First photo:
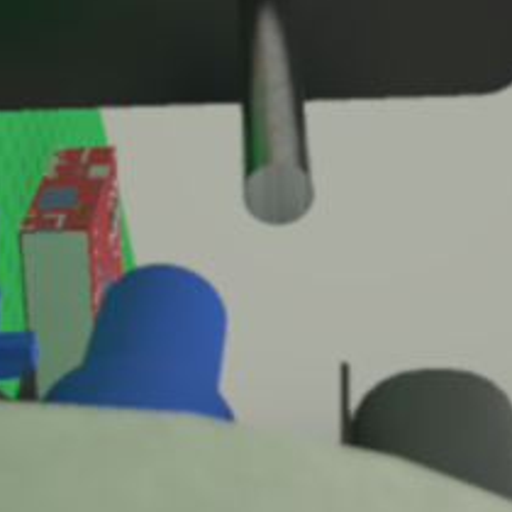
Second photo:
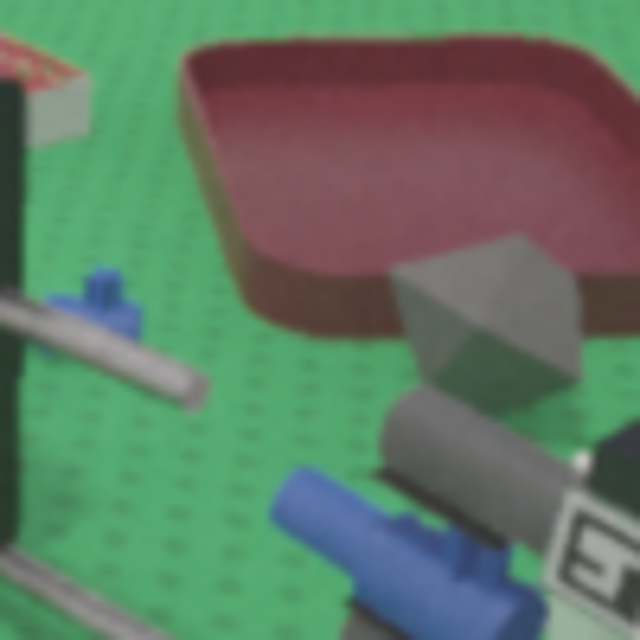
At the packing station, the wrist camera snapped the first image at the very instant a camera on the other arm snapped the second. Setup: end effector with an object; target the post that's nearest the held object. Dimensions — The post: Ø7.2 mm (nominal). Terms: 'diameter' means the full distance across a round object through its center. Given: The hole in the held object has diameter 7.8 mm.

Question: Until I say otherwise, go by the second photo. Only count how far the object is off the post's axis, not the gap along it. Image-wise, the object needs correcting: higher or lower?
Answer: Higher

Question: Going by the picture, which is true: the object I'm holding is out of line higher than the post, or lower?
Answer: lower

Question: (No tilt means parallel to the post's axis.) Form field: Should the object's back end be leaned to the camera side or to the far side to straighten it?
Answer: The back end should be leaned 2.5° to the far side.

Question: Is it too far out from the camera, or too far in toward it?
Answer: Too far out from the camera, 6.8 mm.

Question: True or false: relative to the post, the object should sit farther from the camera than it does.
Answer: False

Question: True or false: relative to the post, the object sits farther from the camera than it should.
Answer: True

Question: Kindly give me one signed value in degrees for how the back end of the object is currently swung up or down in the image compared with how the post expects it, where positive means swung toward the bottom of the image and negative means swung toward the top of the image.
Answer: +6.6°
